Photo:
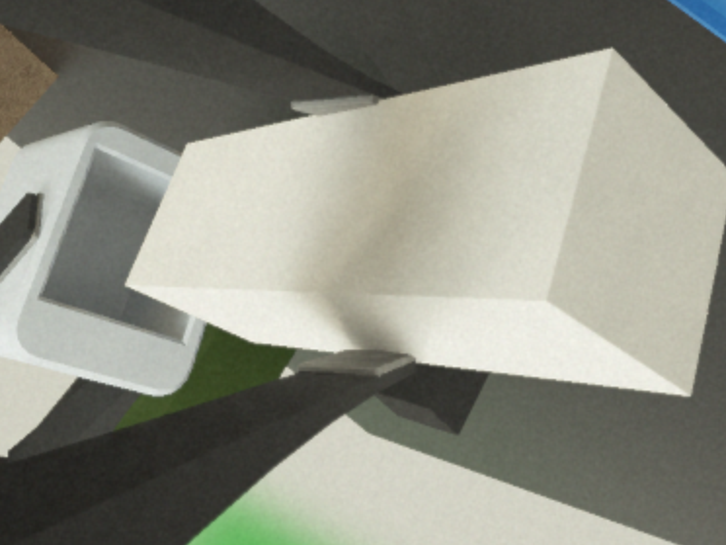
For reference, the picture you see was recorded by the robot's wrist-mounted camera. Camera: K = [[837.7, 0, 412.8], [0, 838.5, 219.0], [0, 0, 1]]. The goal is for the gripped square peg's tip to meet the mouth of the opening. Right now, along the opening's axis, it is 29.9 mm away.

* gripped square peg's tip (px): (220, 245)
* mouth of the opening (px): (142, 247)
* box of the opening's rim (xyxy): [42, 148, 228, 341]
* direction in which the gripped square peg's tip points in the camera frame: [-0.68, 0.04, 0.73]
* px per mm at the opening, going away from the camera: 3.8
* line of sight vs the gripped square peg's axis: 29.7 degrees
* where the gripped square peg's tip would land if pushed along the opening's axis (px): (161, 247)
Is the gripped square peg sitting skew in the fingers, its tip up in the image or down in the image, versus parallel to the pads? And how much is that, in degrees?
0.8 degrees down
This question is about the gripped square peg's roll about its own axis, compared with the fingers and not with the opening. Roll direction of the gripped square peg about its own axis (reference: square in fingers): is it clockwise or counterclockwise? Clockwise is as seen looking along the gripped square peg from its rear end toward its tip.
clockwise
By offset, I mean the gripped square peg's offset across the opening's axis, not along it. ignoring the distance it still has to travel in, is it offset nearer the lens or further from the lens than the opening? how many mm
further from the lens, 5.0 mm
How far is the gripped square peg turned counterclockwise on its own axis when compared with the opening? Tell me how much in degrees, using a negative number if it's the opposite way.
-4.7
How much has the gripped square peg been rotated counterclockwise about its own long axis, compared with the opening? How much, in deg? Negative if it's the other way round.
-4.7
